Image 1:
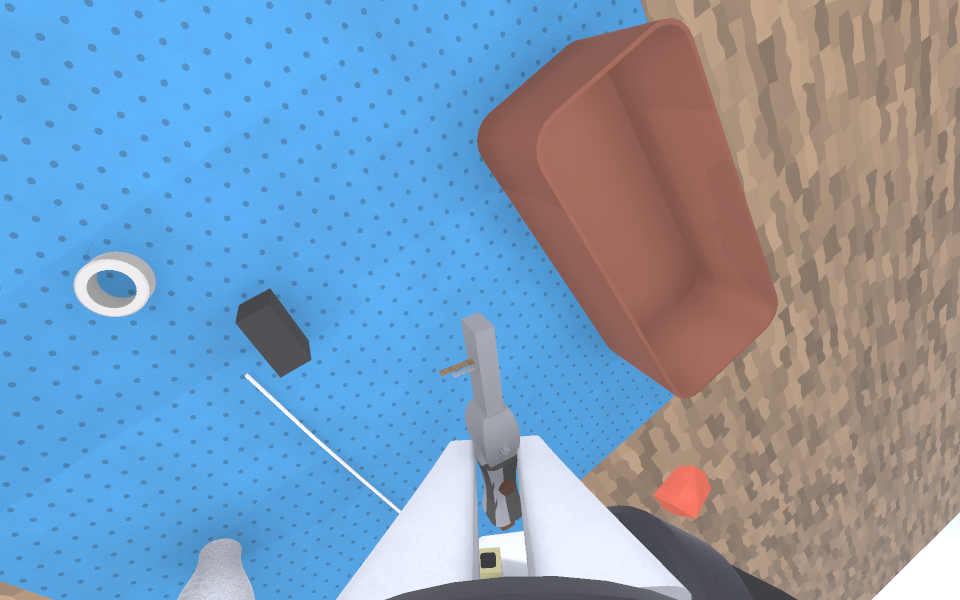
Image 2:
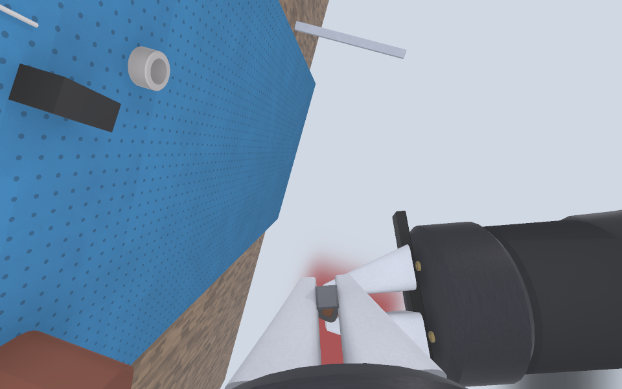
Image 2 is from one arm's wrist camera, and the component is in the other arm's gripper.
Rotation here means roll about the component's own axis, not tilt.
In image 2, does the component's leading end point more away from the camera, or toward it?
Toward

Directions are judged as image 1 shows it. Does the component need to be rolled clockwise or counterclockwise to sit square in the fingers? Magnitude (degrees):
25 degrees clockwise
